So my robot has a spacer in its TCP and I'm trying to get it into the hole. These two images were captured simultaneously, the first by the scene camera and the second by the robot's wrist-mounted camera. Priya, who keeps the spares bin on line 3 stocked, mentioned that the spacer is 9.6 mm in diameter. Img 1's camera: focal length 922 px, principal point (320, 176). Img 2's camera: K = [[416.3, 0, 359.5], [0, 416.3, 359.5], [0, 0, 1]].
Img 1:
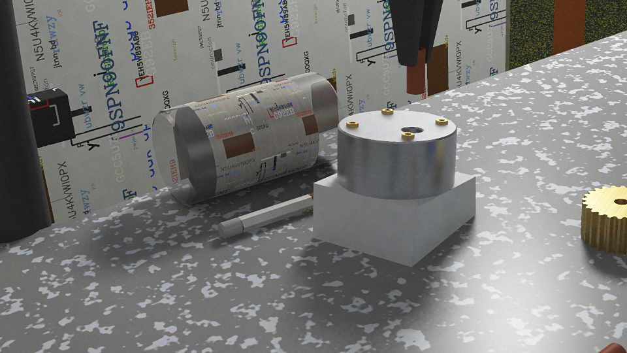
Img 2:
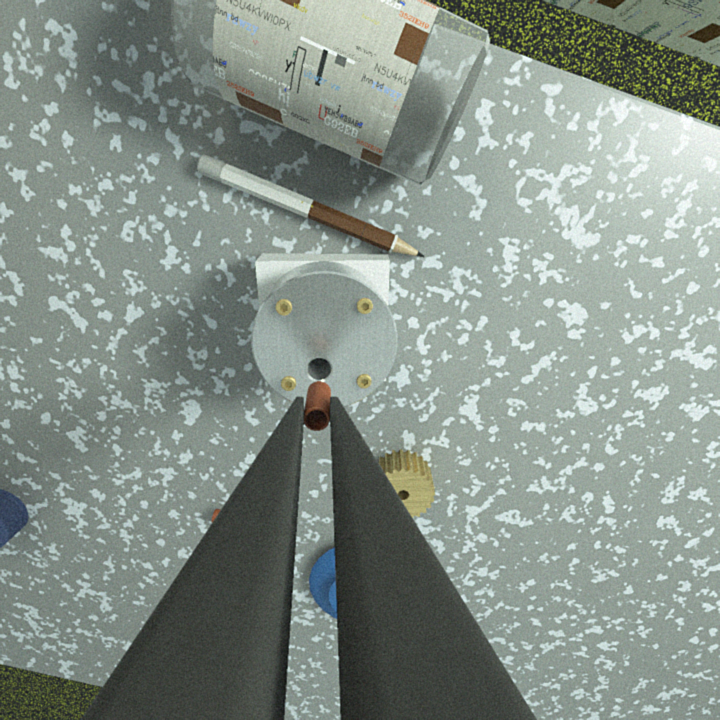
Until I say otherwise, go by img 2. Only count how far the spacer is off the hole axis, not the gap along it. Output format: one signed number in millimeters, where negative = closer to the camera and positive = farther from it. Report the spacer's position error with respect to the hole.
1

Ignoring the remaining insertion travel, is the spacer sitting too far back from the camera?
Yes.
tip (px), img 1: (415, 92)
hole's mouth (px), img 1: (412, 129)
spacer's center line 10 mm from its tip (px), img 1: (415, 73)
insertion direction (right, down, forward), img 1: [0.00, 0.95, 0.32]
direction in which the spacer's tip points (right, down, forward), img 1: [0.03, 0.94, 0.34]
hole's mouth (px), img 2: (319, 369)
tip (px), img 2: (319, 391)
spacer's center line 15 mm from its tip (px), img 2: (317, 408)
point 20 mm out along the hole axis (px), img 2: (319, 388)
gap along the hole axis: 21 mm
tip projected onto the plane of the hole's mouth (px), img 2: (319, 372)
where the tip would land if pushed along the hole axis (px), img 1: (414, 130)
